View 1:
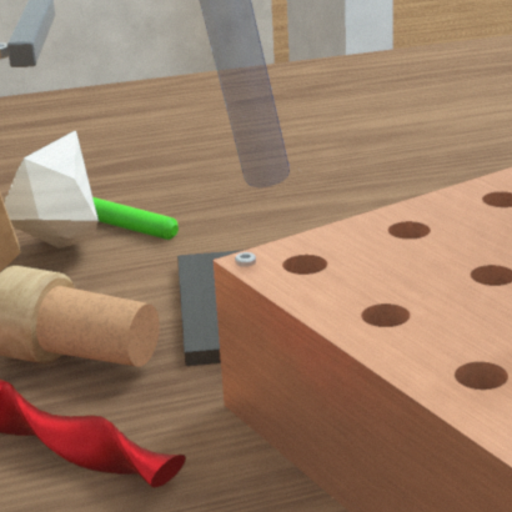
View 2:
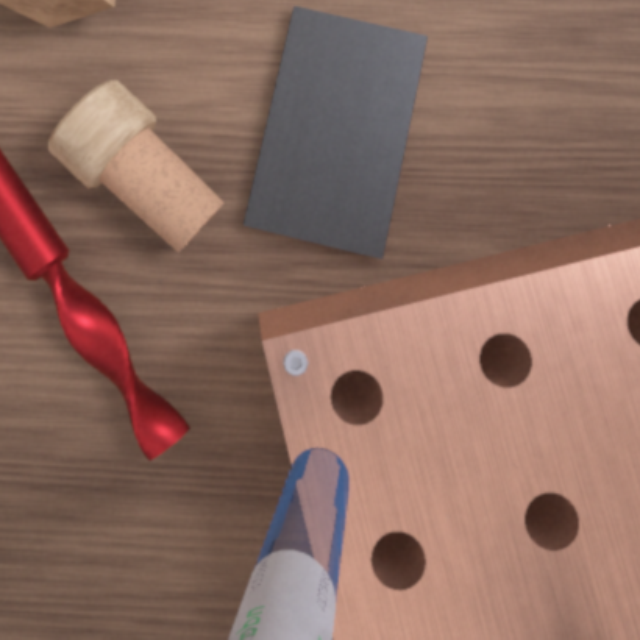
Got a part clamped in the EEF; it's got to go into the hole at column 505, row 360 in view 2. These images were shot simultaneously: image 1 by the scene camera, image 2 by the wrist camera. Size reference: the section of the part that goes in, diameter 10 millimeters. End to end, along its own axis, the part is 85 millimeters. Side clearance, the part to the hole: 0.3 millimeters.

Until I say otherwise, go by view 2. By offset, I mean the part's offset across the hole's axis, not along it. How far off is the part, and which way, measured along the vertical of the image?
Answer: 13.9 mm toward the bottom

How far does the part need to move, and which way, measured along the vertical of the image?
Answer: 13.9 mm toward the top

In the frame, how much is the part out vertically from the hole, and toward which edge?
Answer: 13.9 mm, toward the bottom edge

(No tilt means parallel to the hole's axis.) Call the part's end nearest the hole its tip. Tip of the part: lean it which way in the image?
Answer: Left

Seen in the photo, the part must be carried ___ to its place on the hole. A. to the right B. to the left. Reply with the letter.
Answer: A

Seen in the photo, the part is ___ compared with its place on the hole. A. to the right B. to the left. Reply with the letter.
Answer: B
